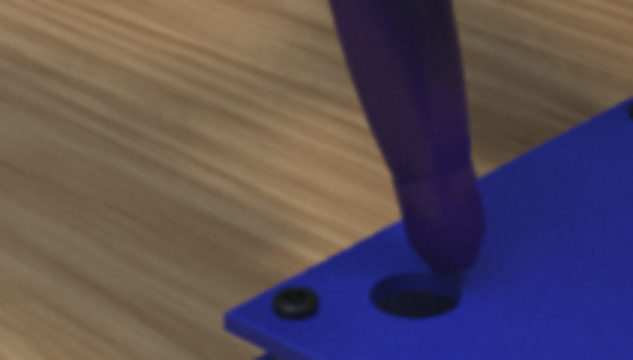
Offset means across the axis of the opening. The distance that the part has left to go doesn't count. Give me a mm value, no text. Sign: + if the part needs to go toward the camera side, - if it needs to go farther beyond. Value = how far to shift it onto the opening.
2.1
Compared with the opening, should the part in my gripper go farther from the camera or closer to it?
It should go closer to the camera.
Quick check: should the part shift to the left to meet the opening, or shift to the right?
It should shift to the left.
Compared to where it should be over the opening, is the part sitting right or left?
right
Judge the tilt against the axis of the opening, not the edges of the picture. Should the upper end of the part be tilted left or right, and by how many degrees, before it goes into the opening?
Right, 14 degrees
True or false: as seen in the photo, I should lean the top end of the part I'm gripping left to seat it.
False
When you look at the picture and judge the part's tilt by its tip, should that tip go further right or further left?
The tip should go further left.
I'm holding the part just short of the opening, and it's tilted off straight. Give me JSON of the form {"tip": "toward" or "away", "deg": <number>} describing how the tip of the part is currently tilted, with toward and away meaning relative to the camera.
{"tip": "toward", "deg": 10}
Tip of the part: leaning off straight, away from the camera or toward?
Toward
